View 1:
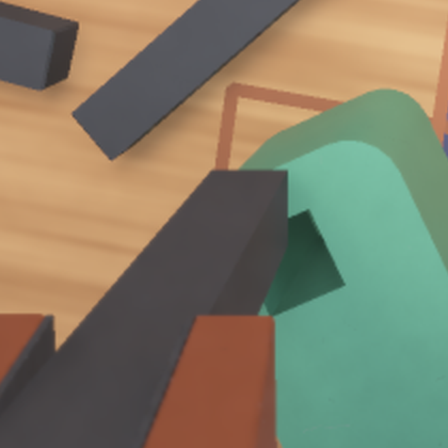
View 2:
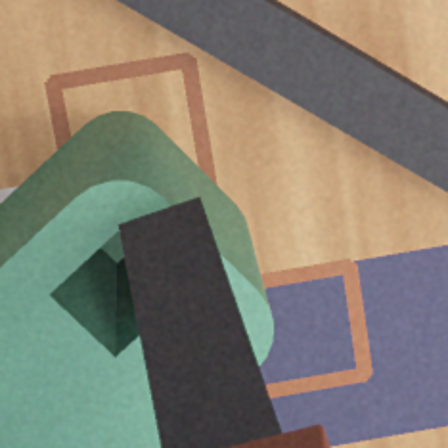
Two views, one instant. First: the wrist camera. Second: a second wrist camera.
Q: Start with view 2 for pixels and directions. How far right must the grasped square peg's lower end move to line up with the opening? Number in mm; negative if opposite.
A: -7.1
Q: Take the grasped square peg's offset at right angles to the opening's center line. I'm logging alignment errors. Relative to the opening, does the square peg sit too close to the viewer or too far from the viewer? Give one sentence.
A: It sits too close to the viewer.
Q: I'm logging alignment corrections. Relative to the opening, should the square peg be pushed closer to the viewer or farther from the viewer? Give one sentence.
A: It should be pushed farther from the viewer.
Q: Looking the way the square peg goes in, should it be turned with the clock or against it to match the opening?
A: Against it
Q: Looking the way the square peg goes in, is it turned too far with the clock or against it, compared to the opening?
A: With it
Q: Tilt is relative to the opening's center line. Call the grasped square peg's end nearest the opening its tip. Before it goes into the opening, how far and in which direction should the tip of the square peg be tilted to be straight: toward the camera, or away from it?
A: 5° away from the camera
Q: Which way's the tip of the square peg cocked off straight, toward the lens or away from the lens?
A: Toward
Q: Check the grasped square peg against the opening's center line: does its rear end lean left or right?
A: Right
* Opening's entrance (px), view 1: [289, 263]
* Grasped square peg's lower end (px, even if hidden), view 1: [250, 206]
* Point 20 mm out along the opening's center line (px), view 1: [253, 321]
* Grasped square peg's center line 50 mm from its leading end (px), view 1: [166, 343]
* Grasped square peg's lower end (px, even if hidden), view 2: [171, 245]
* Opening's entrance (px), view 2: [116, 295]
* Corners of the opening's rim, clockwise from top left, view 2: [48, 294], [117, 231], [183, 295], [115, 357]
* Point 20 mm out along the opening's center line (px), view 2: [115, 360]
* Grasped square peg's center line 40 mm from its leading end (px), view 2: [217, 414]
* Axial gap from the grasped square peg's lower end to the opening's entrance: 2.7 mm
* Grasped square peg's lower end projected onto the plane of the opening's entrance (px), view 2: [171, 238]
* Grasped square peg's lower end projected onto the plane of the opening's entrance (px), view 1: [255, 200]
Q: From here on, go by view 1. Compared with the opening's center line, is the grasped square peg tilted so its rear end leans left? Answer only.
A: No
